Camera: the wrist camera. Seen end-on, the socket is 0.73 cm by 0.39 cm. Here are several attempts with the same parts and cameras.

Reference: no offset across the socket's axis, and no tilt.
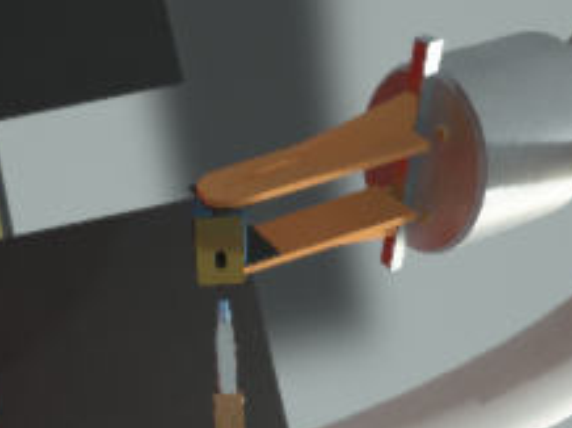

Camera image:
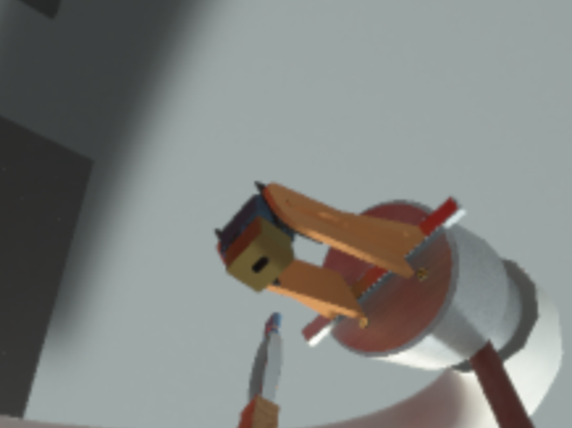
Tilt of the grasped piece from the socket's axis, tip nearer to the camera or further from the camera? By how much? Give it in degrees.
further, 5°

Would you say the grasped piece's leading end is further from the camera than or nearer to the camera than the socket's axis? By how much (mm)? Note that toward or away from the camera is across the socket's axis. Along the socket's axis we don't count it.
further, 0.7 mm

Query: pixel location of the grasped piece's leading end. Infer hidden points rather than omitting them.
(273, 319)

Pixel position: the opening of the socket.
(260, 264)

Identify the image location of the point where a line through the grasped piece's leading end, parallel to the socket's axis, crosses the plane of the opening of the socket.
(265, 265)

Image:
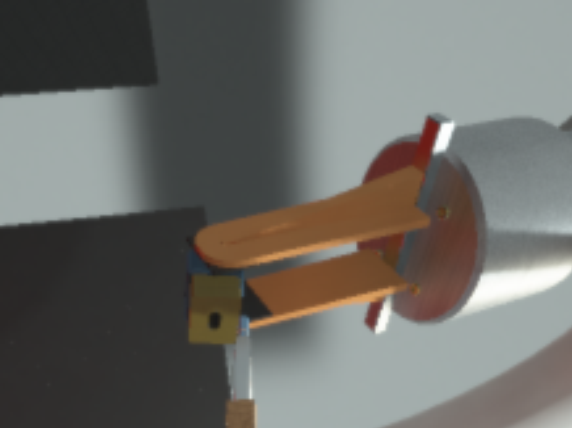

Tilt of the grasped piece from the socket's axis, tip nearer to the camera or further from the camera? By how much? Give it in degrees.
further, 5°

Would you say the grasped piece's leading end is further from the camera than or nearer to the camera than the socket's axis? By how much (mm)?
nearer, 2.3 mm

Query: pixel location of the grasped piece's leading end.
(243, 324)

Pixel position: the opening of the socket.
(214, 320)

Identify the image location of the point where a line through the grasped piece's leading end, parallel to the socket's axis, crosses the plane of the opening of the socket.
(242, 313)

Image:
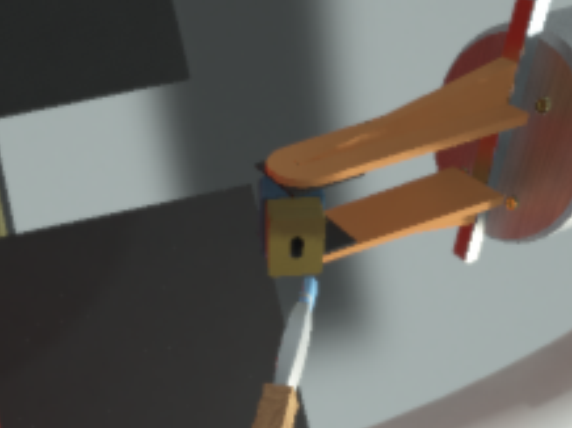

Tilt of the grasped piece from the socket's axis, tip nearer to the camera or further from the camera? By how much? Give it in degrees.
nearer, 4°

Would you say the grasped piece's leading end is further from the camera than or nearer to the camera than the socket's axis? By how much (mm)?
further, 7.5 mm

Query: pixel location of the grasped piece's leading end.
(310, 284)

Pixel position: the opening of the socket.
(296, 247)

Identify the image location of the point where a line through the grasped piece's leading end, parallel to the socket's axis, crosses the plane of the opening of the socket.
(306, 267)

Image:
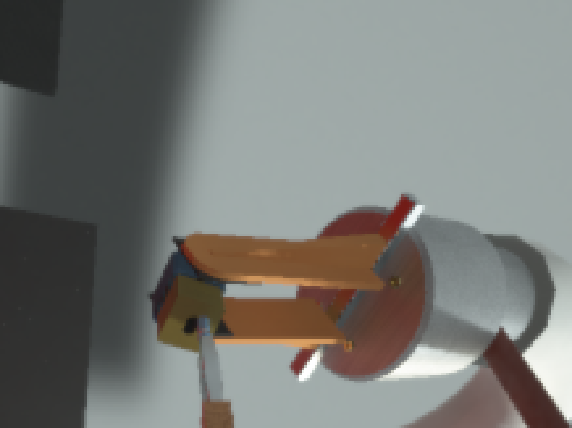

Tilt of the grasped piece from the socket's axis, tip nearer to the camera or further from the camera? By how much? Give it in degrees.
further, 2°

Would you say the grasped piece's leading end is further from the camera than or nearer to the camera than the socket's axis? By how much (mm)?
nearer, 0.6 mm

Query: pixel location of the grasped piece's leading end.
(202, 325)

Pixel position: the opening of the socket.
(190, 325)

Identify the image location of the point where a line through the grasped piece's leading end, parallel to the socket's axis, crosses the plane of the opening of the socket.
(202, 323)

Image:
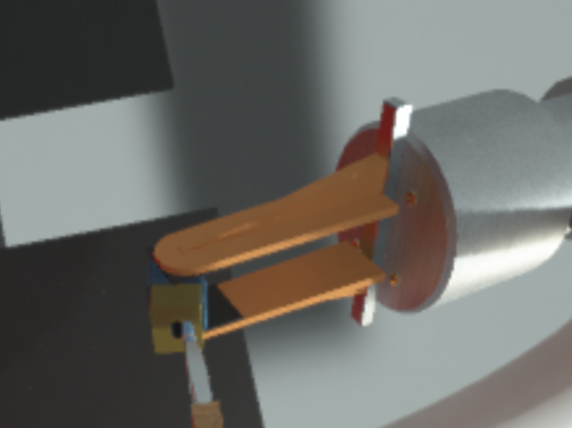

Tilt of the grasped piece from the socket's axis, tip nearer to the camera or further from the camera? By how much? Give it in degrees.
further, 6°

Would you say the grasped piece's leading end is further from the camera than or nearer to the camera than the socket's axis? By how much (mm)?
nearer, 2.9 mm

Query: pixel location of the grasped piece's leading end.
(187, 329)

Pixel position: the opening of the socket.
(177, 329)

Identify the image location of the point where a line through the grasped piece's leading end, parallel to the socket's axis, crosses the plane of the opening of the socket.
(187, 323)

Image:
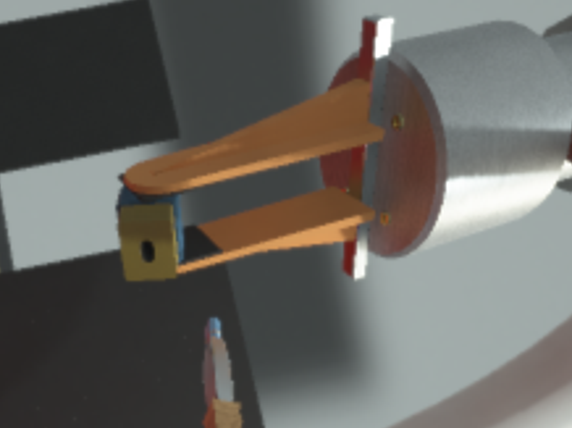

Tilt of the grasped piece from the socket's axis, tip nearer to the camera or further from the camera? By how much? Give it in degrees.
0°

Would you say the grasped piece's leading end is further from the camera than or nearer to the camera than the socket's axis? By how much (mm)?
further, 20.7 mm

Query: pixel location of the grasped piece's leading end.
(211, 325)

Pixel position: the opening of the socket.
(147, 251)

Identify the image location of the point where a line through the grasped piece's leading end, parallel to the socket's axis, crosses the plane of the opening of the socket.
(211, 313)

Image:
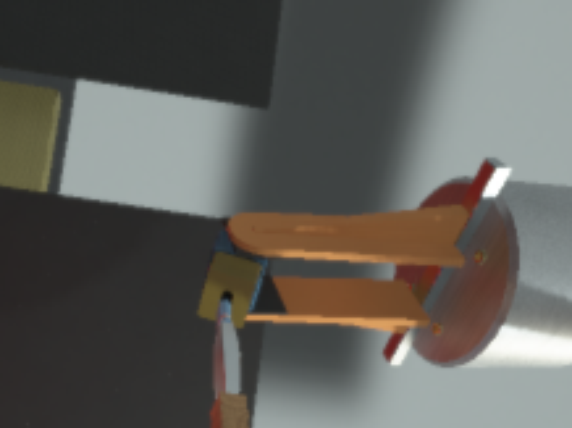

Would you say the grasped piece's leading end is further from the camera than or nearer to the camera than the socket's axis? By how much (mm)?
nearer, 5.8 mm

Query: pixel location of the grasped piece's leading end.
(223, 308)

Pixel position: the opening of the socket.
(226, 299)

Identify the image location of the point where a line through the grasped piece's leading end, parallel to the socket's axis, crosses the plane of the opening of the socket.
(230, 285)
